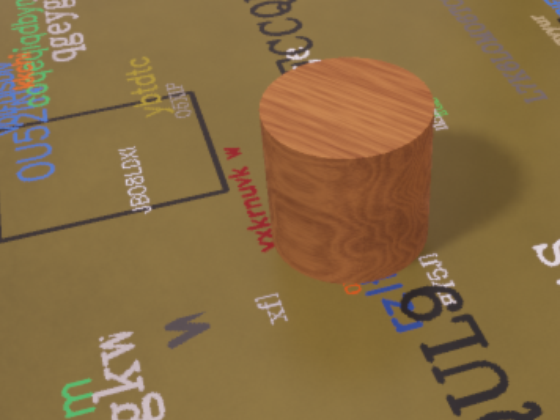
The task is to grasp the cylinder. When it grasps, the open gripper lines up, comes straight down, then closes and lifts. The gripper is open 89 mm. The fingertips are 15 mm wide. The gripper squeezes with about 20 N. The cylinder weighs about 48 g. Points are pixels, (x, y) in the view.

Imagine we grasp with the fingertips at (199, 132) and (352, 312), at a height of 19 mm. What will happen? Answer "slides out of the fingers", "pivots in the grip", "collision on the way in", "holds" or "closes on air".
slides out of the fingers
